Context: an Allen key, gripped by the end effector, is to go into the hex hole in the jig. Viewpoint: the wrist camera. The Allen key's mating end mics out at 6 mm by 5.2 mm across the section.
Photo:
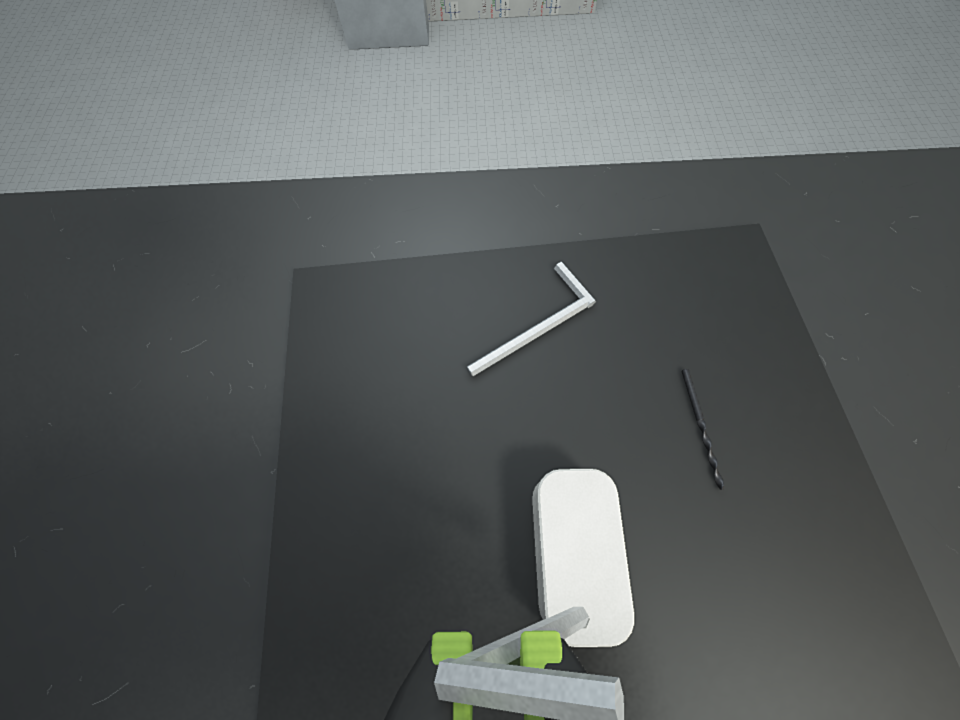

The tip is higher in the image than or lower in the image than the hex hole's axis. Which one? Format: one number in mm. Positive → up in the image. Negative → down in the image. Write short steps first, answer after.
Tip at [579, 616], hex hole at [581, 619]
Gap along the axis ≈ 23.5 mm
Pushed straight in, it lands at [567, 605]
Its miss has a component of 14.1 px up in the image
Scale that way ≈ 3.22 px/mm
Offset = 14.1 / 3.22 = 4.4 mm
Final answer: 4.4
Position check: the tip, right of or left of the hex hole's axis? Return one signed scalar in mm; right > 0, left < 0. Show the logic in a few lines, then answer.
Tip at [579, 616], hex hole at [581, 619]
Gap along the axis ≈ 23.5 mm
Pushed straight in, it lands at [567, 605]
Its miss has a component of 12.8 px left
Scale that way ≈ 2.8 px/mm
Offset = 12.8 / 2.8 = 4.6 mm
Final answer: -4.6
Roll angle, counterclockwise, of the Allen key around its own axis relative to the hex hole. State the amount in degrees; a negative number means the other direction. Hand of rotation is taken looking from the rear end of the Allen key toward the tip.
0
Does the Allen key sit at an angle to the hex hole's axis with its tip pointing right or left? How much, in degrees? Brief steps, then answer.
Tip at [579, 616]
50 mm back along its center line: [516, 649]
If it were straight, that would be at [628, 657]
The difference has a component of 107.5 px left
At about 4.85 px/mm, that's 107.5 / 4.85 = 22.2 mm
Its rear end leans asin(22.2 / 50) = 26° that way, so its tip points right
Final answer: Right, 26 degrees
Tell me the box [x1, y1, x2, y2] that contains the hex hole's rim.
[572, 610, 589, 628]
